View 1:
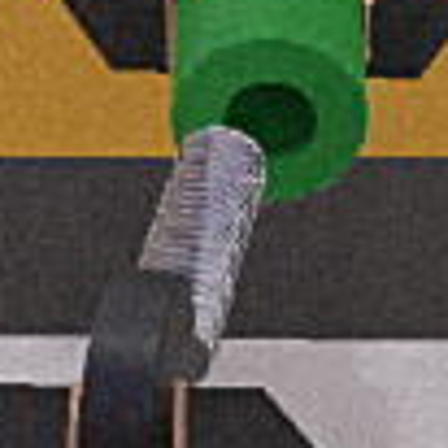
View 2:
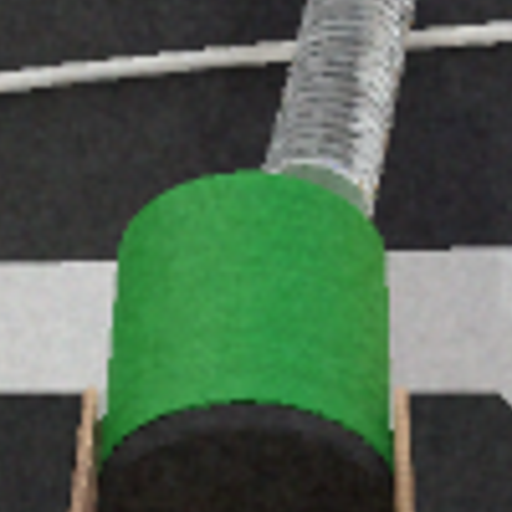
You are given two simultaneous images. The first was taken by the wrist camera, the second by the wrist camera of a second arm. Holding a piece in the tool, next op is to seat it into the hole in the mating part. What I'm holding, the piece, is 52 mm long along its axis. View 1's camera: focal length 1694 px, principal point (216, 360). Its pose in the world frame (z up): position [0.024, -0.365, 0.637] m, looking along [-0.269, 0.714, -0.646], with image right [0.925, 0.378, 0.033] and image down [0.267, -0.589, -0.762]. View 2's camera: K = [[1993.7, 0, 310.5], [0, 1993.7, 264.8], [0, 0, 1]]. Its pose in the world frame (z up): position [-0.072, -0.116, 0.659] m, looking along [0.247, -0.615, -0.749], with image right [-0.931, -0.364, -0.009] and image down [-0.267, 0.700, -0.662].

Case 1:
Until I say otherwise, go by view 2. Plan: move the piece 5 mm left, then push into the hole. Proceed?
Not yet. Tilt the piece's tail end 10° left, pivoting on its tip. Then make that move, and slide it straight in.

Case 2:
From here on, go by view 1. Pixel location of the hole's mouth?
(269, 122)

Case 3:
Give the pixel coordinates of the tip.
(222, 163)

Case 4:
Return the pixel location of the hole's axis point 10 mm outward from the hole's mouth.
(270, 175)

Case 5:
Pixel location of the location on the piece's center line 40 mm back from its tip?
(142, 415)

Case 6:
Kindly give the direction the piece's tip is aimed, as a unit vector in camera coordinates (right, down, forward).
[0.18, -0.65, 0.74]

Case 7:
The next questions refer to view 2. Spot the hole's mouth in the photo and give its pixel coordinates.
(252, 264)

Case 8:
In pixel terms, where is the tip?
(314, 203)

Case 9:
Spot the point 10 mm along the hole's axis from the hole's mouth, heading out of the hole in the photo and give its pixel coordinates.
(254, 178)

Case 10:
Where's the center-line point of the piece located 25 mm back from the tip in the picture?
(359, 14)

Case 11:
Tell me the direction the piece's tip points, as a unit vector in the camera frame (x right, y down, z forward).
[-0.17, 0.72, -0.67]

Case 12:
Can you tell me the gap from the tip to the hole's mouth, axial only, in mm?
7 mm

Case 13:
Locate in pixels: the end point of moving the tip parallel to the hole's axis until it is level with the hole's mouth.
(314, 268)

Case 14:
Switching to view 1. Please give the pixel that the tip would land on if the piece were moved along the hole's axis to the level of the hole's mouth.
(223, 124)

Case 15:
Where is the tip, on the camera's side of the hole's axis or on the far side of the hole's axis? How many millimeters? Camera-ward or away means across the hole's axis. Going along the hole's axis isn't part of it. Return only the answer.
0 mm
